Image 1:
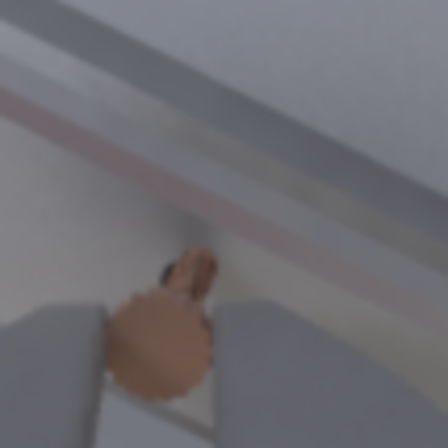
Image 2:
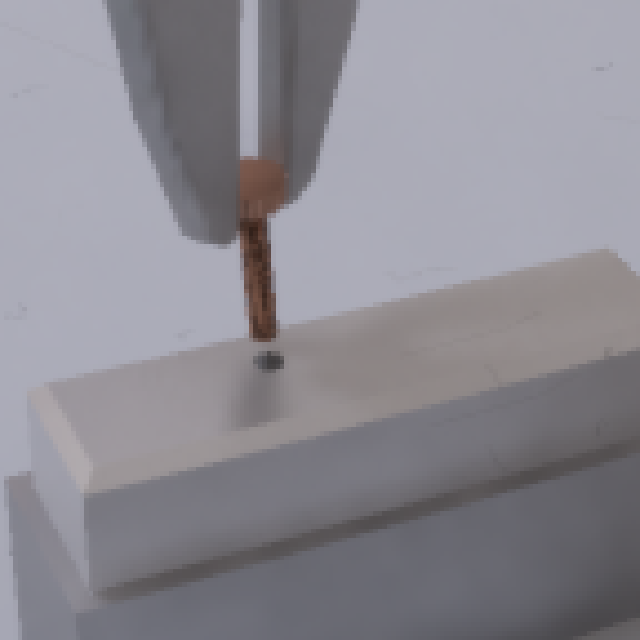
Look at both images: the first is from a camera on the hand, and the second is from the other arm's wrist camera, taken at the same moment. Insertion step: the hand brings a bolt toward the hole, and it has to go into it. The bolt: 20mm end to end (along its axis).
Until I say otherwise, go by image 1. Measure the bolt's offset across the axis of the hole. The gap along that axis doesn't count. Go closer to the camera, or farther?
Farther.

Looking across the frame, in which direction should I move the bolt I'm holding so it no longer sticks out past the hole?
To the left.

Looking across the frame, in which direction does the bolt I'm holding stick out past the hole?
To the right.

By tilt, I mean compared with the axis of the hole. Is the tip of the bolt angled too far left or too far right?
Too far right
